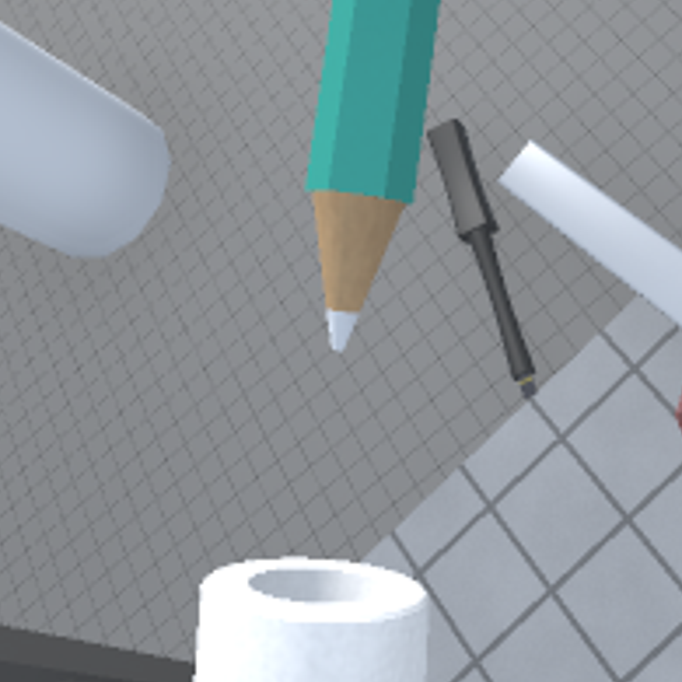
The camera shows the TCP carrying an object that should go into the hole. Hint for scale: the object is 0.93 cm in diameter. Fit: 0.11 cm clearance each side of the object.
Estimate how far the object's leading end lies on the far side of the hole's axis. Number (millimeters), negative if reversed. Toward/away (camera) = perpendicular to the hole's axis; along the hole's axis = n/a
-4.1
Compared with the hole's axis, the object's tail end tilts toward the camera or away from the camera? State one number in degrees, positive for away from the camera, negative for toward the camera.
0
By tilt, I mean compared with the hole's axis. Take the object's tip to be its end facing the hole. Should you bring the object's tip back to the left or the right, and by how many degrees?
The right, 5°
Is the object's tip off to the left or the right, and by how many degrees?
The left, 5°
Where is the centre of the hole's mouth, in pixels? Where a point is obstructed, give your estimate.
(315, 584)
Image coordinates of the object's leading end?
(337, 350)
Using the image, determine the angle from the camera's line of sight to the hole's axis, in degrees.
76°
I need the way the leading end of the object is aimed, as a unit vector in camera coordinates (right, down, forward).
[-0.14, 0.98, -0.16]
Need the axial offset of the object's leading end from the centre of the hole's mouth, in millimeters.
19.5 mm
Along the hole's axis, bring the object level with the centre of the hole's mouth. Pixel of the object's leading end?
(323, 598)
